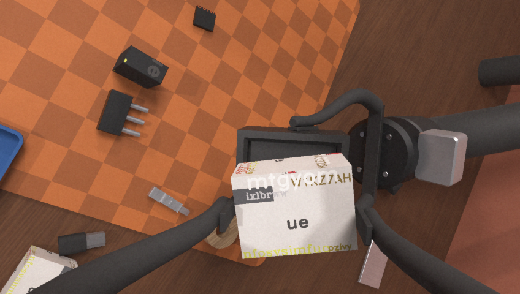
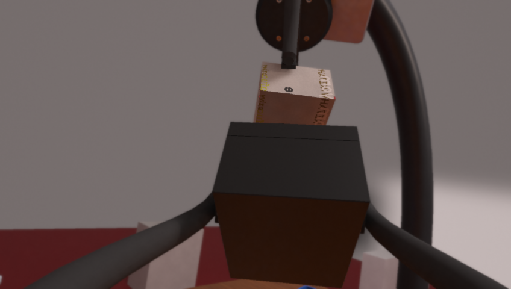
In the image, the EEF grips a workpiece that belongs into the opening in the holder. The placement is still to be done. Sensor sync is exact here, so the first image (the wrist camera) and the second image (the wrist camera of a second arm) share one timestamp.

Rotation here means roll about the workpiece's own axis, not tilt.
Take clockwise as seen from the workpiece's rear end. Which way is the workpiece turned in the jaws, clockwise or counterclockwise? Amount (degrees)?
counterclockwise, 9.3°
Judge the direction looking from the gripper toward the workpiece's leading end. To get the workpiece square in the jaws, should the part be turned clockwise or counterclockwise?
clockwise
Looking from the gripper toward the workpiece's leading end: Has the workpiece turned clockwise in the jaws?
no
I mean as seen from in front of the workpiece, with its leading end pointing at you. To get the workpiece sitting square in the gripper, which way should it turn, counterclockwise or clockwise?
counterclockwise
